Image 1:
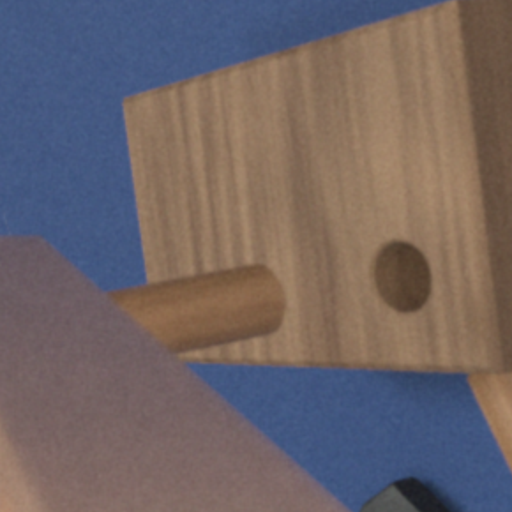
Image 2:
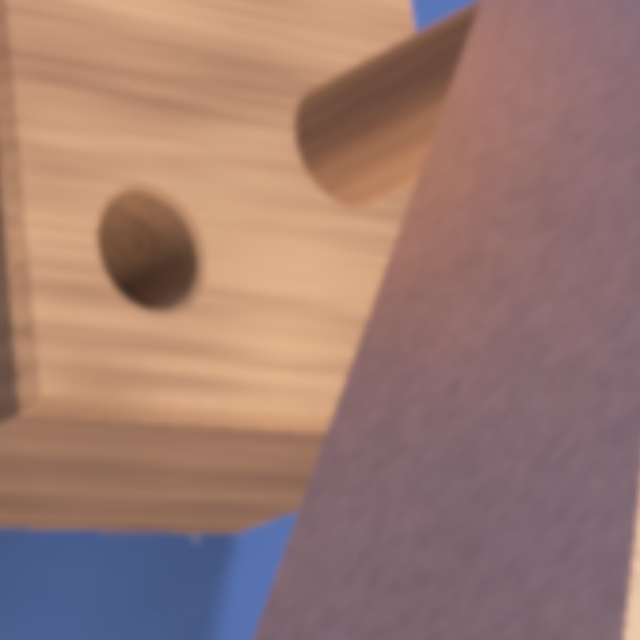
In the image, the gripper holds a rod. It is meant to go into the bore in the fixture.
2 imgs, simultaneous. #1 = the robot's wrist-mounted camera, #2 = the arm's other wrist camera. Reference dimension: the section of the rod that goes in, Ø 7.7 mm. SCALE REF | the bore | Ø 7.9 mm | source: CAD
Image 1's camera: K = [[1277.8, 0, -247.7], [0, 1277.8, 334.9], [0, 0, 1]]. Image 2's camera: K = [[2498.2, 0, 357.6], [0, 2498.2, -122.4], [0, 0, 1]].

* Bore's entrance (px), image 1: (399, 277)
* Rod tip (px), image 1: (259, 299)
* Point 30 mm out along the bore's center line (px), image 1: (168, 321)
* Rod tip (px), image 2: (344, 144)
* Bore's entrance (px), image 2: (152, 248)
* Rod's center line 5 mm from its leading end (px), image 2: (401, 116)
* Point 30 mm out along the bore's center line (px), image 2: (480, 82)
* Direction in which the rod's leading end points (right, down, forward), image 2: [-0.65, 0.40, 0.65]
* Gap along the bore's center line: 18 mm
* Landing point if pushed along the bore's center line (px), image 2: (156, 240)
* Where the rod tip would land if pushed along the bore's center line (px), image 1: (394, 274)

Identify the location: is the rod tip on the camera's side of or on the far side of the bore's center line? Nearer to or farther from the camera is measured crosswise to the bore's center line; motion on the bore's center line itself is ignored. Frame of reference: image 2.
Far side

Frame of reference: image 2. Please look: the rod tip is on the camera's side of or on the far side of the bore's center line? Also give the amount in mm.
1 mm to the far side

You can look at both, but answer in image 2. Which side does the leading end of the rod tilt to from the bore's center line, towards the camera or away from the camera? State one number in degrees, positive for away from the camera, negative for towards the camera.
0.8
